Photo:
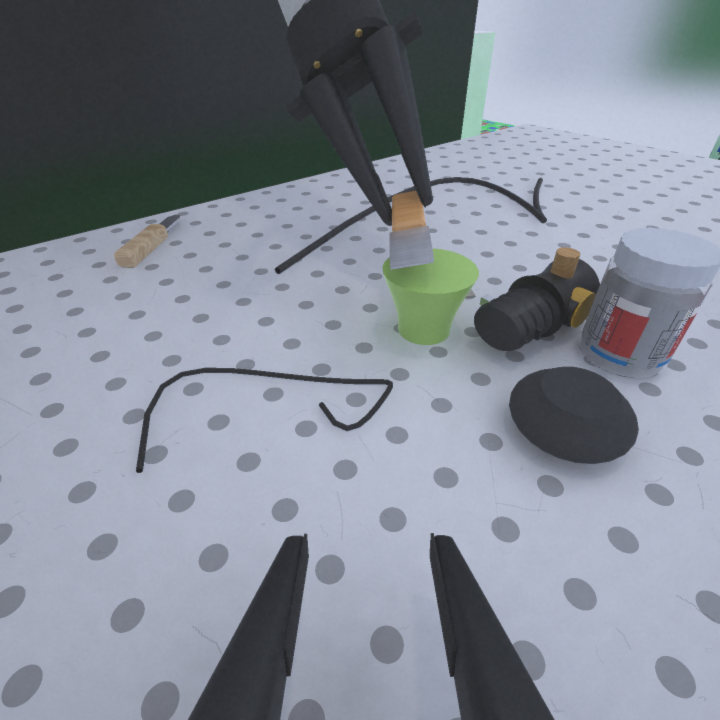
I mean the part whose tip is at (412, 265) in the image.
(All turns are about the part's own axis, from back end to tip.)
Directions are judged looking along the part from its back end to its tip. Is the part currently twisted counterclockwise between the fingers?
Yes
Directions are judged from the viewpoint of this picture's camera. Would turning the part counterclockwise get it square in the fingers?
Yes
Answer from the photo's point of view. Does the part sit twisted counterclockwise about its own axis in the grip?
No
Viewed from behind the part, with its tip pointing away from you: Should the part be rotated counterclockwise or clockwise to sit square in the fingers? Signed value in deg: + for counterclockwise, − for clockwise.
-19
